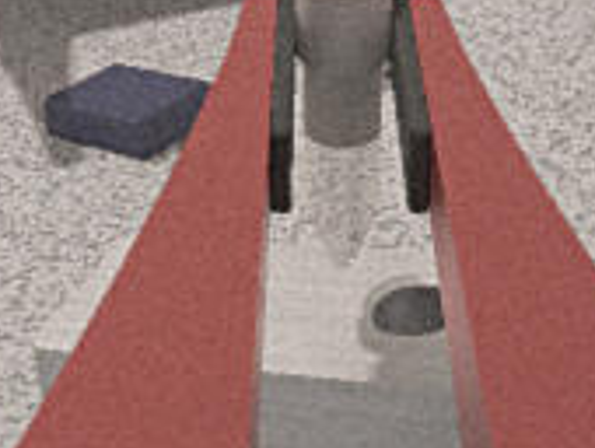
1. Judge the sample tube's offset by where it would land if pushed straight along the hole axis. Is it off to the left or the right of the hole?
left
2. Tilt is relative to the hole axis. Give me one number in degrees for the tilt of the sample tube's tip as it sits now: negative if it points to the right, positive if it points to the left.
+7°
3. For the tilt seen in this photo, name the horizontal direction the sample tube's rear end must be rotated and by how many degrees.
Left, 7°
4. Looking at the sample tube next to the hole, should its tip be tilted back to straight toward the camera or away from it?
Its tip should be tilted back toward the camera.
